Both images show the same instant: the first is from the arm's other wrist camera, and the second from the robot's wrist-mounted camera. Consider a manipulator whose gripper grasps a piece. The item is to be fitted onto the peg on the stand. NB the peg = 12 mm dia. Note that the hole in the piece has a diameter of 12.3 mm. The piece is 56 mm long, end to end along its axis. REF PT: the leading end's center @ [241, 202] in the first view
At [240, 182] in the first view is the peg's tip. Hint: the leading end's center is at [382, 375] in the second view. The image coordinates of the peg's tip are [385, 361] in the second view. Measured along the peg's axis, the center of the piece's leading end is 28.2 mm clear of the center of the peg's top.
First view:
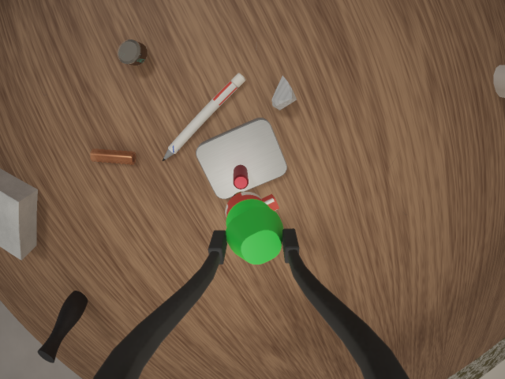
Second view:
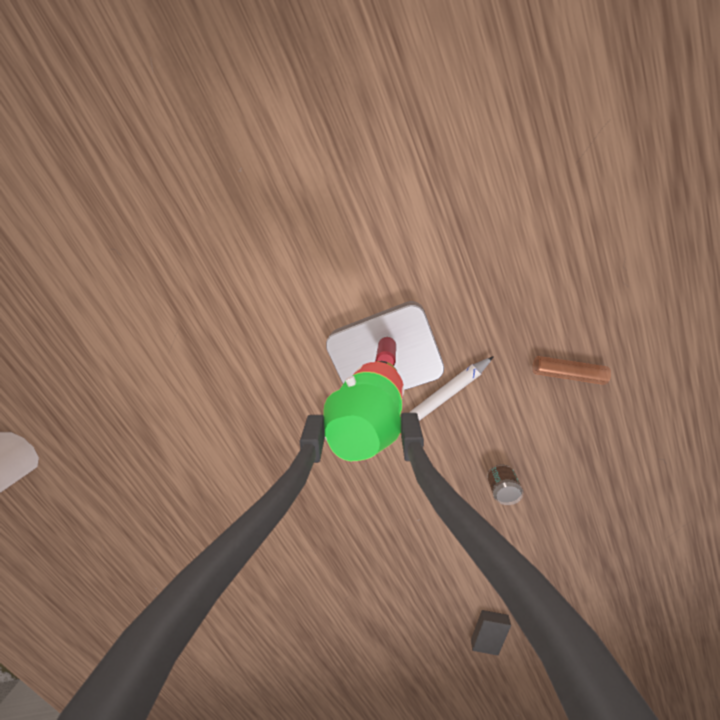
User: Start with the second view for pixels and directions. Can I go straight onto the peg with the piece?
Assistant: Not yet. Swing the piece's back end 8° right, pivoting on its leading end. Move the piece 0.6 mm right and 3.9 mm away from the camera. Then push it straight on.

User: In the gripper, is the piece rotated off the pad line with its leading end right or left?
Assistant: Right

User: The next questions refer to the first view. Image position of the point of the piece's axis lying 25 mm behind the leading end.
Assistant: [249, 219]

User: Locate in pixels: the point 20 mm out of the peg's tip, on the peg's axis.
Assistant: [241, 192]

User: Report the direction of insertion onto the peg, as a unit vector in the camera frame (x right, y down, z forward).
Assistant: [-0.05, -0.36, 0.93]

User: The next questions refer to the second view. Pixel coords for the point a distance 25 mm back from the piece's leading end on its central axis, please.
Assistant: [371, 398]

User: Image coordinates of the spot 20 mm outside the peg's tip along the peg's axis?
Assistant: [383, 376]

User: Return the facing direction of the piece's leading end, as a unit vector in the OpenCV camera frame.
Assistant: [0.25, -0.36, 0.90]

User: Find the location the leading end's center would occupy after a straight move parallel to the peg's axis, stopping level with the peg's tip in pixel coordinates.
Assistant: [385, 355]

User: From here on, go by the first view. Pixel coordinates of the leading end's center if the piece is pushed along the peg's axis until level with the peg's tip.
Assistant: [241, 187]

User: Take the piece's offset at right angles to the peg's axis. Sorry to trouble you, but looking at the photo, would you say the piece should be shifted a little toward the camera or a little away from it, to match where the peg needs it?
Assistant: toward

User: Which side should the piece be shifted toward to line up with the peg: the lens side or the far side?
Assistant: the lens side
